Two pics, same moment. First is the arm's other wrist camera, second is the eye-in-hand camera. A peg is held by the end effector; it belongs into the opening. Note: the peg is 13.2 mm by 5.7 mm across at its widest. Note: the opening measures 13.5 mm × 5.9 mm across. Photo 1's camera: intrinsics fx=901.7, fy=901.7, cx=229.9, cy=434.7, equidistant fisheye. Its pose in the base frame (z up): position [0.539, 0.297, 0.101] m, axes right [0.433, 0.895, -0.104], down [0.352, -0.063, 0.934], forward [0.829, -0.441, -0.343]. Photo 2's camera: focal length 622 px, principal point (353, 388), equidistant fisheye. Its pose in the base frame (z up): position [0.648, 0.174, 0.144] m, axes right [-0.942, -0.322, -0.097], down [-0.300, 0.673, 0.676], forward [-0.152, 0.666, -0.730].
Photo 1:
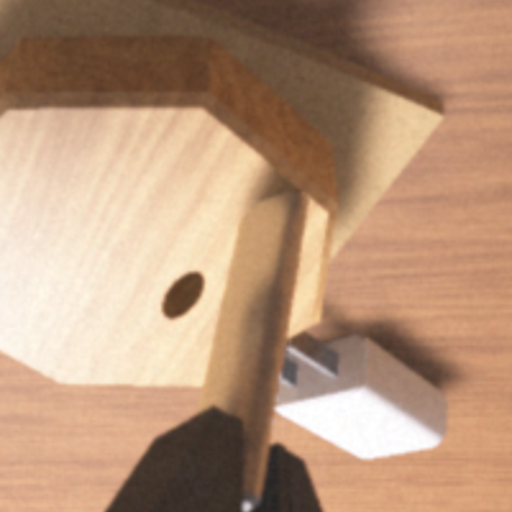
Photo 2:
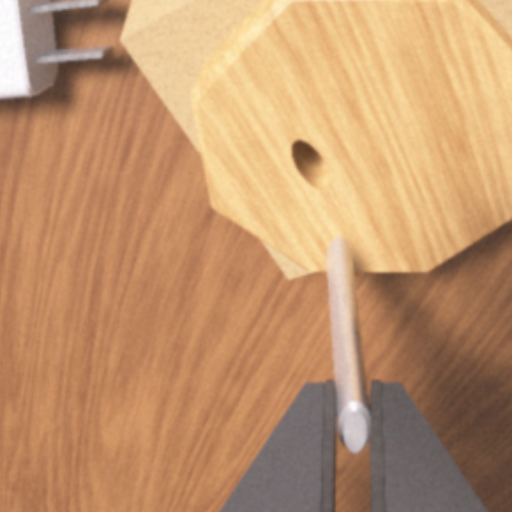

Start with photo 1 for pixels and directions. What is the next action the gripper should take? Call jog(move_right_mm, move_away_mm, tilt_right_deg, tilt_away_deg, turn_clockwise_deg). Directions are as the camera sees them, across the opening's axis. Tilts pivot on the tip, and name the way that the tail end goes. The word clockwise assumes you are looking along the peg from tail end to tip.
jog(-14.1, 21.2, 9, -3, -23)
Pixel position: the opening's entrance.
(182, 295)
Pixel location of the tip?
(274, 209)
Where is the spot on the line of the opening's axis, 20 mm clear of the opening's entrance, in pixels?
(177, 393)
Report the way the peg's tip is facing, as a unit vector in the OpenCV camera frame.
[0.17, -0.85, 0.49]
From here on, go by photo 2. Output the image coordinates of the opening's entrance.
(310, 165)
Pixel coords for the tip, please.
(339, 258)
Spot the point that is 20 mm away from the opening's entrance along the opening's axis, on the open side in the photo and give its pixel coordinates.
(304, 229)
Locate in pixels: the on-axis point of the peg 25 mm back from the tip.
(346, 332)
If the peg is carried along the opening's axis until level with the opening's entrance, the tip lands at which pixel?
(339, 255)
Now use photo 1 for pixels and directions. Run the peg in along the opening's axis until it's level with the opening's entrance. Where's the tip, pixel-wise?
(274, 205)
